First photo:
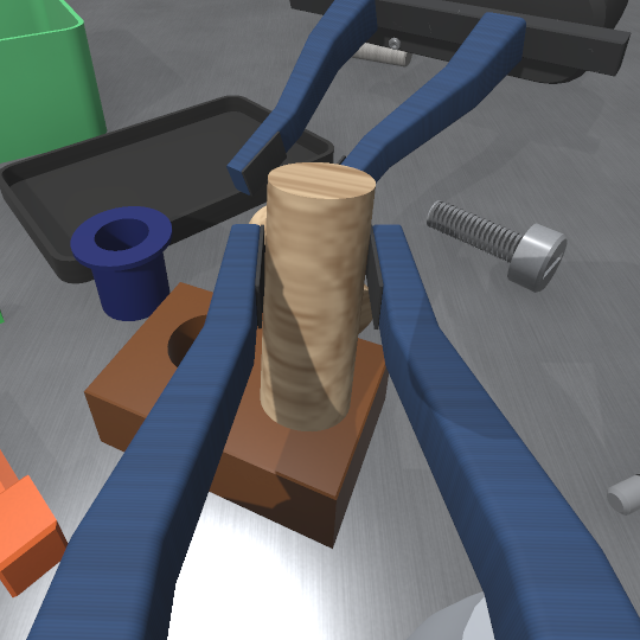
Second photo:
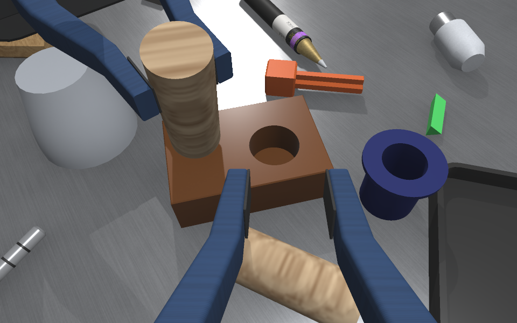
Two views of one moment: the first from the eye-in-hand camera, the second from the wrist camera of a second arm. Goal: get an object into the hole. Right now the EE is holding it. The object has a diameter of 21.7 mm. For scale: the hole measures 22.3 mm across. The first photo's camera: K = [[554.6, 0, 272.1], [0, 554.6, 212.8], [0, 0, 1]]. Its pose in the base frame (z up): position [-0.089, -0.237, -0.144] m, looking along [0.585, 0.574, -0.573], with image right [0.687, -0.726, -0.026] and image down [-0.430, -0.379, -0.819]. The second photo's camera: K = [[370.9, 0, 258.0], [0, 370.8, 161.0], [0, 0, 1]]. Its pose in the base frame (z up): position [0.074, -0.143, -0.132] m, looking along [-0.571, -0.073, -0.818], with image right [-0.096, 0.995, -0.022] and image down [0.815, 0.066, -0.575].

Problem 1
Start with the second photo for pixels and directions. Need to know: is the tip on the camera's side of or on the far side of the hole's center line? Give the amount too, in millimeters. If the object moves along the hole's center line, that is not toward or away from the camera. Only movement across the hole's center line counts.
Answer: Far side, 5.8 mm

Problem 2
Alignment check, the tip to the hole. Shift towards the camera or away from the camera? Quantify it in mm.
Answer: Towards, 5.8 mm

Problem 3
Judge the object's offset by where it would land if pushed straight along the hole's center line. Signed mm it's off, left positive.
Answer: 33.8 mm

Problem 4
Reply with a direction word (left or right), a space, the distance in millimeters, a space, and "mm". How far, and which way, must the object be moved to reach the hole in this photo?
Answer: right 33.8 mm

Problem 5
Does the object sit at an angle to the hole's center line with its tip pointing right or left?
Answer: Left

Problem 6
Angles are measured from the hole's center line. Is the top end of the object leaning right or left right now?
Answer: Right

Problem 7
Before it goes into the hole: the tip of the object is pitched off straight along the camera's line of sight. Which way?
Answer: Away from the lens

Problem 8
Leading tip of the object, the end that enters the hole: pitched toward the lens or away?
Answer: Away

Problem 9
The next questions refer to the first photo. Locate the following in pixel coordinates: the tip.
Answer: (305, 397)

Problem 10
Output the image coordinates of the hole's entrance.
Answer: (207, 343)

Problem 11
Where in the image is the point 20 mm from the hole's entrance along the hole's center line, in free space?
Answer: (200, 290)

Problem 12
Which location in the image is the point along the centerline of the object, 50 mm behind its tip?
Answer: (319, 205)

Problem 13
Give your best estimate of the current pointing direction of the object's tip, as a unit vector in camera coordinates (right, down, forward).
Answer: [-0.04, 0.92, 0.39]

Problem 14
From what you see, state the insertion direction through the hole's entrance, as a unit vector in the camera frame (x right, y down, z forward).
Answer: [0.03, 0.82, 0.57]

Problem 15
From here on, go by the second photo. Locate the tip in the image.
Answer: (195, 135)

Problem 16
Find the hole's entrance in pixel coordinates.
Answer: (274, 144)

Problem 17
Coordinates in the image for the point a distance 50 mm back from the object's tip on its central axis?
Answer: (179, 61)

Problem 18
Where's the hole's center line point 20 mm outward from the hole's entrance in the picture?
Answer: (274, 113)

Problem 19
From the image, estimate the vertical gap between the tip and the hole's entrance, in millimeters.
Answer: 5.0 mm

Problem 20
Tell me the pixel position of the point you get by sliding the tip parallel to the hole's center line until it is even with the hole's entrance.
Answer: (197, 142)

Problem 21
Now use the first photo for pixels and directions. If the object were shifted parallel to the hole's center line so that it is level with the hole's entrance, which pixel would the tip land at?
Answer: (304, 410)

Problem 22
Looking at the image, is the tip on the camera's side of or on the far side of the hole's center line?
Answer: Camera's side

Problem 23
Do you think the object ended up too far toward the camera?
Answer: Yes

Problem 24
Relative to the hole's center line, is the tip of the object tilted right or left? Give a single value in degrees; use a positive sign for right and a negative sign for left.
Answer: -4.5

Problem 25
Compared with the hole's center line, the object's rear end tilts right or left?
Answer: Right
